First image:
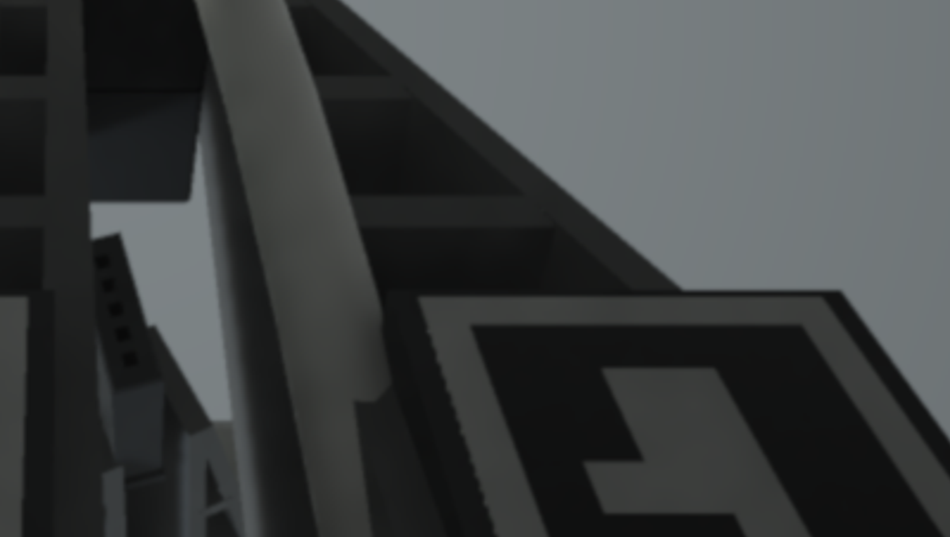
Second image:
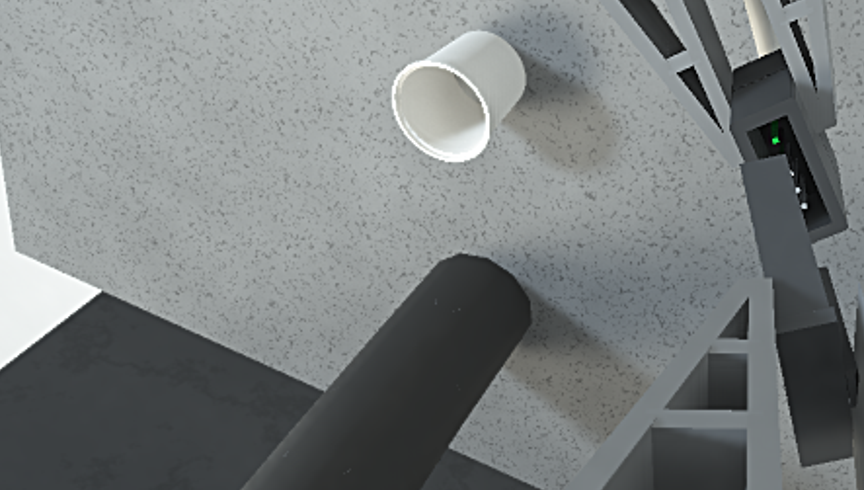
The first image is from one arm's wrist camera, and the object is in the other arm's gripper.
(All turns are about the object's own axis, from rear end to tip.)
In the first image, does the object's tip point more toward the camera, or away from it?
toward
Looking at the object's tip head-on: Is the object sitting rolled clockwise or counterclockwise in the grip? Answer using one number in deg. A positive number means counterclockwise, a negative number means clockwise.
-11
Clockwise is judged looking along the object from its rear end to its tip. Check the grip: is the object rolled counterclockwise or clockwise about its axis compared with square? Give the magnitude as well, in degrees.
counterclockwise, 11 deg
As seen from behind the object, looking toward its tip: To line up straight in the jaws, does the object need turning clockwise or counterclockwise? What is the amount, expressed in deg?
clockwise, 11 deg
